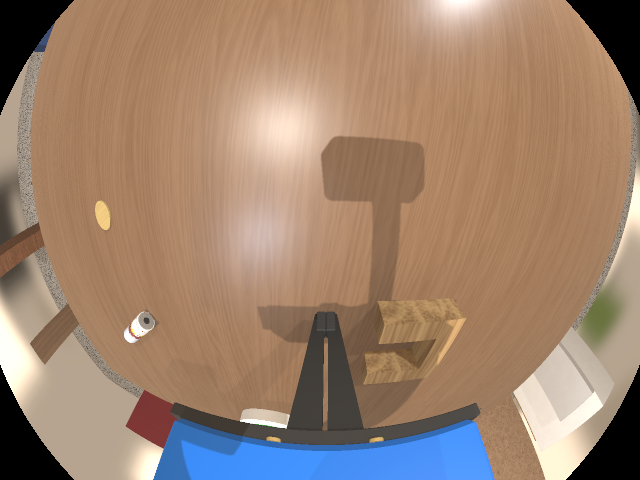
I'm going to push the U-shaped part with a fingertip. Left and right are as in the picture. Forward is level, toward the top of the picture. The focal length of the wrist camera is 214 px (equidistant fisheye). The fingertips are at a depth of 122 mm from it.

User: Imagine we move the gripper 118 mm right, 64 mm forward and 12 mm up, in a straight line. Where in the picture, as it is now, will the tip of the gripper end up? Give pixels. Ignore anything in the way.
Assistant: (527, 225)

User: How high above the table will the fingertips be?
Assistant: 22 mm

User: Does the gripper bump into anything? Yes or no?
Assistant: No

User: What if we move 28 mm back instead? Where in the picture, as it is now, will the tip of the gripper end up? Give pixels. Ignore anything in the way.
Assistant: (325, 344)

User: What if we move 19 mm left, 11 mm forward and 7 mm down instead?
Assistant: (294, 292)
